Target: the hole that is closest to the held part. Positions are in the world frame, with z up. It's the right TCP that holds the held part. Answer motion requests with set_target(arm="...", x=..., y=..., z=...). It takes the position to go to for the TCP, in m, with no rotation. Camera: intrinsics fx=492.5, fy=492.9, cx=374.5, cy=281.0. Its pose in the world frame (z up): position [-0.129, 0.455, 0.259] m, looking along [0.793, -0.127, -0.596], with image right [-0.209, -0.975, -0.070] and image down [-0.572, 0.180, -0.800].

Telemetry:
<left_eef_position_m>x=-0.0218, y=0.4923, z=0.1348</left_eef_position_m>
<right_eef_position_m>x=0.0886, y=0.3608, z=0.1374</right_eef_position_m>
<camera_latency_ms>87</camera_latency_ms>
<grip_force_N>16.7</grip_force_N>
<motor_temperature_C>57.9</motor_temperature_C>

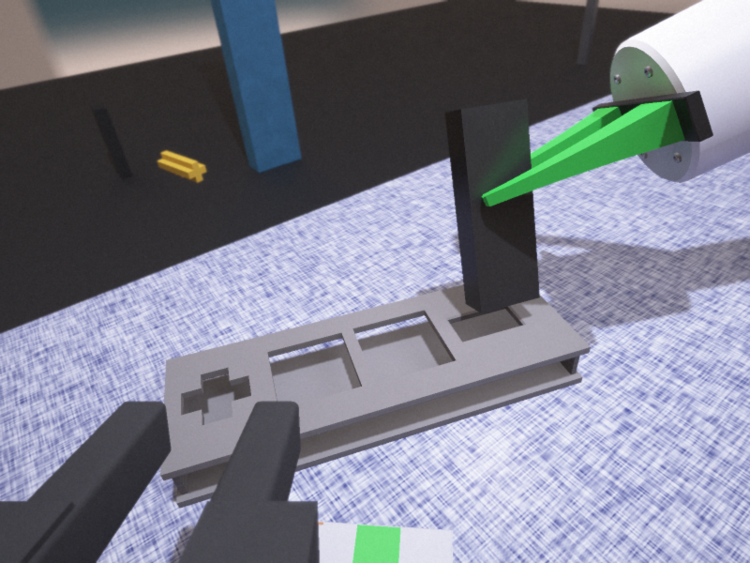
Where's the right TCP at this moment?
x=0.0886, y=0.3608, z=0.1374

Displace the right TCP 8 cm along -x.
set_target(arm="right", x=0.0086, y=0.3608, z=0.1374)

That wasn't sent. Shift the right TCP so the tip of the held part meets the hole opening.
set_target(arm="right", x=0.0886, y=0.3699, z=0.1249)
